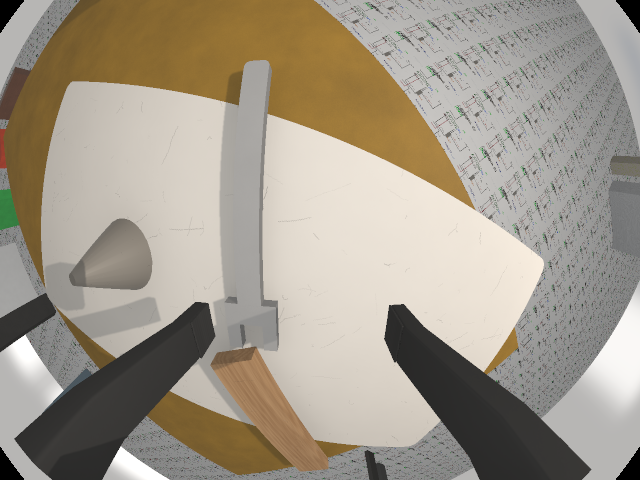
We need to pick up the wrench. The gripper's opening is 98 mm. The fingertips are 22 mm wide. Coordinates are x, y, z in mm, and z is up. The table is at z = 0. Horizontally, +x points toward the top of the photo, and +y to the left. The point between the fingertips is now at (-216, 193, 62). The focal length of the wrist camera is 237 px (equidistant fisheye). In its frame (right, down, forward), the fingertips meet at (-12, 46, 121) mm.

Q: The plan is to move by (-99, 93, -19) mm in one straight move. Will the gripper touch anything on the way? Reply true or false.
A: false

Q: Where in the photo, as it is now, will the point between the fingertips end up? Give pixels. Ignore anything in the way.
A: (200, 396)

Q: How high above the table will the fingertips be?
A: 43 mm
